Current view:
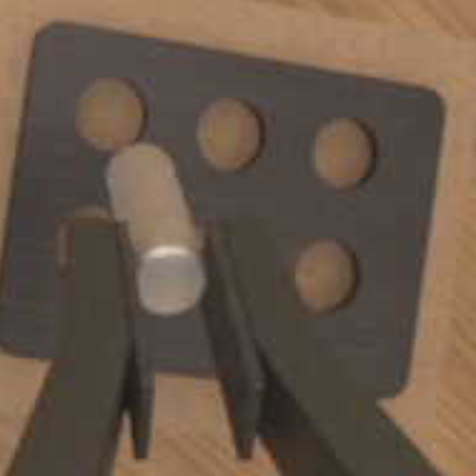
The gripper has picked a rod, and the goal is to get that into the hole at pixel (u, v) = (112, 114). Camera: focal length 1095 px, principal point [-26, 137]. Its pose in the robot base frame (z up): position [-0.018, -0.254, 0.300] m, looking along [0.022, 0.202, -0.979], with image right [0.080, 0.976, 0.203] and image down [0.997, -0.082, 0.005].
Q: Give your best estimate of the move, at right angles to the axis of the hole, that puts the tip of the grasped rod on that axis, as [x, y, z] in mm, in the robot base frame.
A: [-9.3, 2.5, 0.0]

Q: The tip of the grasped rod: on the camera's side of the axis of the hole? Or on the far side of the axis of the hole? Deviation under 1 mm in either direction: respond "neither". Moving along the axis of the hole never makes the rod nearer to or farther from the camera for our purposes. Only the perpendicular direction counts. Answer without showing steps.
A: Camera's side

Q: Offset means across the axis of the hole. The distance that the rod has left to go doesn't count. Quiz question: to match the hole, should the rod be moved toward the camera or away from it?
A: Away from it

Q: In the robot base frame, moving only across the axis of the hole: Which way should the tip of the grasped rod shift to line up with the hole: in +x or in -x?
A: -x

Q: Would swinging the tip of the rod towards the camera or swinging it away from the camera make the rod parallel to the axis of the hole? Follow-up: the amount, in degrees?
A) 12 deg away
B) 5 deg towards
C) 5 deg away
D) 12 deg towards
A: D

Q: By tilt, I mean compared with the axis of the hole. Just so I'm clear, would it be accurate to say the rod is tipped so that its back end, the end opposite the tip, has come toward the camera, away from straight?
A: Yes

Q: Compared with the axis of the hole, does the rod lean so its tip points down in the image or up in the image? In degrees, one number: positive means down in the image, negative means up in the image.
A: -25

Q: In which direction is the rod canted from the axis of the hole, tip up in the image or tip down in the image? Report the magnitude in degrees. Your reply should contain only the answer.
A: Up, 25 deg

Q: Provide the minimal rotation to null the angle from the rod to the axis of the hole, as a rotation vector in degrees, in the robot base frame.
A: [-14, -23, 0]

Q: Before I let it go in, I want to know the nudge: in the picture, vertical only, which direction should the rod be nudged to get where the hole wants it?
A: Up

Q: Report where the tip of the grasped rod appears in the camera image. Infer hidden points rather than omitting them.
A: [139, 172]

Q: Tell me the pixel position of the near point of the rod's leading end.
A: [111, 169]

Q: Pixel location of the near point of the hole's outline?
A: [76, 113]

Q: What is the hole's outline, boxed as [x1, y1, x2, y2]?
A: [76, 77, 147, 152]

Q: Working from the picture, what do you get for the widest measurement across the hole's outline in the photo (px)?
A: 75 px

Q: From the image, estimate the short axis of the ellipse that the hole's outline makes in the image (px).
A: 71 px

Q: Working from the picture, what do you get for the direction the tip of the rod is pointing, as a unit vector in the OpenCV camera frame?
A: [0.02, -0.42, 0.91]

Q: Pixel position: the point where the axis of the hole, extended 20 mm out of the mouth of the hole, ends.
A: [152, 113]

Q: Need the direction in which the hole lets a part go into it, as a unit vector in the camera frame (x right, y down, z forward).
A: [-0.20, -0.01, 0.98]

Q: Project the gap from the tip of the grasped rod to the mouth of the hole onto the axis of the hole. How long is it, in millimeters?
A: 19 mm

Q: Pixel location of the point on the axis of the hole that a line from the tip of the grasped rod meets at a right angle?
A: [149, 113]

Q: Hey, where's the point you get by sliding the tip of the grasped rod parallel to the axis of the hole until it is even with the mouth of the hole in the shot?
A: [102, 168]

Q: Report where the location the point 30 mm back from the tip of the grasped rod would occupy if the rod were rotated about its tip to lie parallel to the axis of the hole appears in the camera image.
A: [217, 180]

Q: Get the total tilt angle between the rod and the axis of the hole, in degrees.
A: 27 deg
